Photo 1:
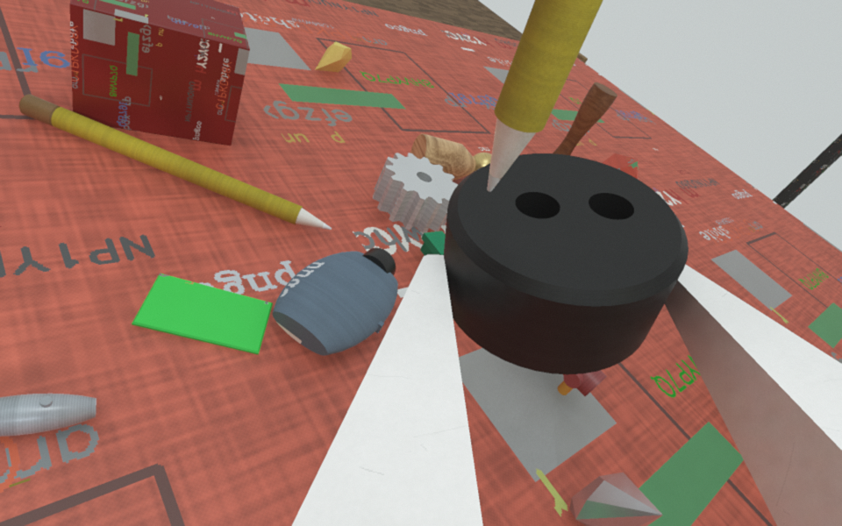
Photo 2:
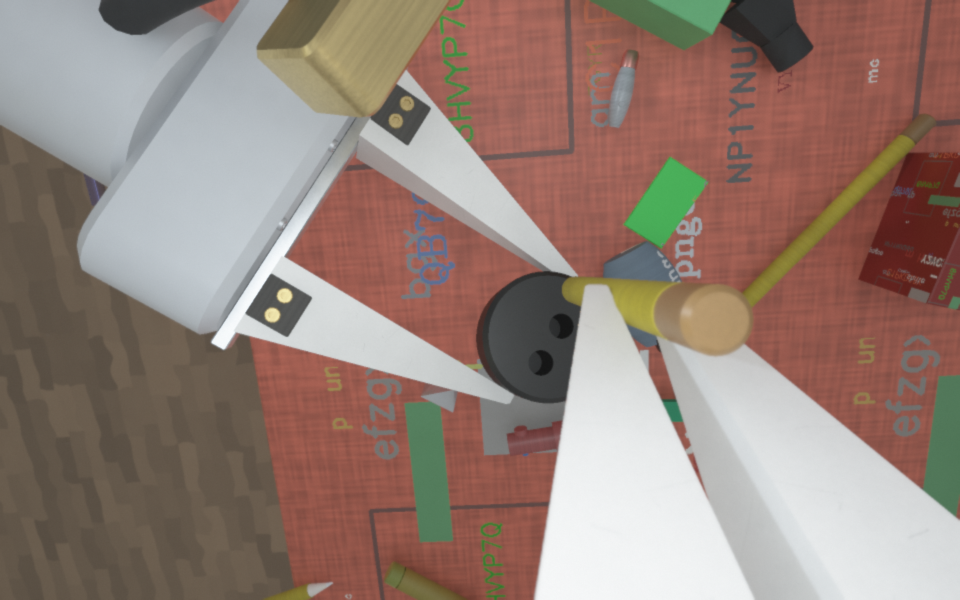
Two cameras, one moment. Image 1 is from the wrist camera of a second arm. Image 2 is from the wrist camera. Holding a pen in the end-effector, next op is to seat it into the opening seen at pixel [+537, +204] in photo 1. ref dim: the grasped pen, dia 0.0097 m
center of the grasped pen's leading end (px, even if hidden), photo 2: (568, 288)
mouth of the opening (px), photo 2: (561, 326)
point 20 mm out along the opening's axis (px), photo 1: (556, 124)
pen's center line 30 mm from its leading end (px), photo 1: (548, 47)
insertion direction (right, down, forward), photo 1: [-0.02, 0.72, 0.69]
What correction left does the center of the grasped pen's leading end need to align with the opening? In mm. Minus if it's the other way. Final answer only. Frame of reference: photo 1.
-10.7
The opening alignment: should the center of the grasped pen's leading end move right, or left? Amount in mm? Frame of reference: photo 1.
right, 10.7 mm
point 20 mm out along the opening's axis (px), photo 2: (575, 323)
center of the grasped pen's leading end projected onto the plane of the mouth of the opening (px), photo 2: (563, 290)
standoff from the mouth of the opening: 8.3 mm
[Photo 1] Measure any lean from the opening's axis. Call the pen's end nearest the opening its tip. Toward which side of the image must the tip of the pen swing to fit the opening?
Right
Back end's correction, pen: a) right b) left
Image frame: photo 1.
b
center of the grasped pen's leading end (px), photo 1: (489, 190)
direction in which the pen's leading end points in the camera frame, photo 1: [-0.22, 0.67, 0.71]
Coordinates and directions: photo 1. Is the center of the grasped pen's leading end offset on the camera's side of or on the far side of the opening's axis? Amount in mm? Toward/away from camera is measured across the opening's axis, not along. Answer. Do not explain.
camera's side, 9.4 mm
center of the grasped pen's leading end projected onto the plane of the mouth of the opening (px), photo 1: (484, 221)
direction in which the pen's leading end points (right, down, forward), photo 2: [0.03, -0.06, 1.00]
